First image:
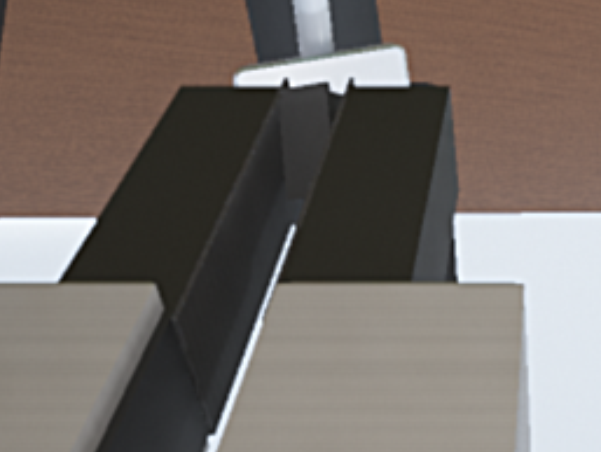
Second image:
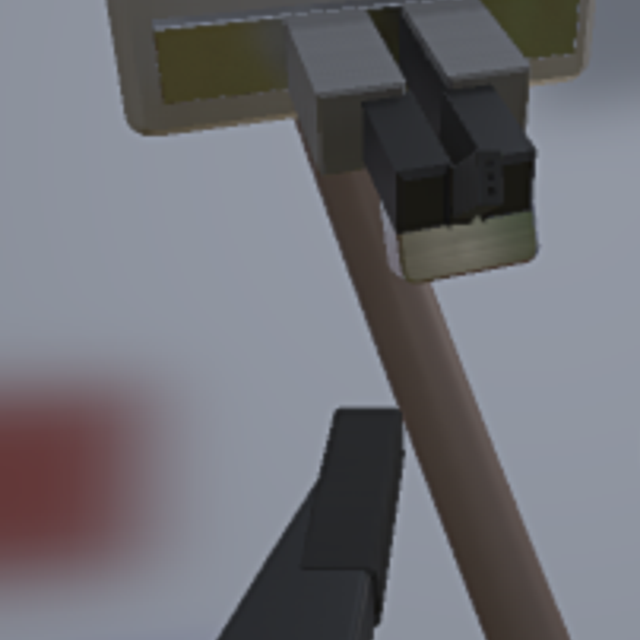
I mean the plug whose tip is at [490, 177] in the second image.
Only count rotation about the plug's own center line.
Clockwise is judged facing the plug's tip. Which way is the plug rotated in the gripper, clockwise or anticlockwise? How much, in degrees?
9.3 degrees clockwise
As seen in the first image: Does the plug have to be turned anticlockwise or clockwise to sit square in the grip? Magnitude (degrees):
9.3 degrees clockwise
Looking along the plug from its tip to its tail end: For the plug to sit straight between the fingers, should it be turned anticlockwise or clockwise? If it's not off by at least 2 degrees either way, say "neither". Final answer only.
Anticlockwise
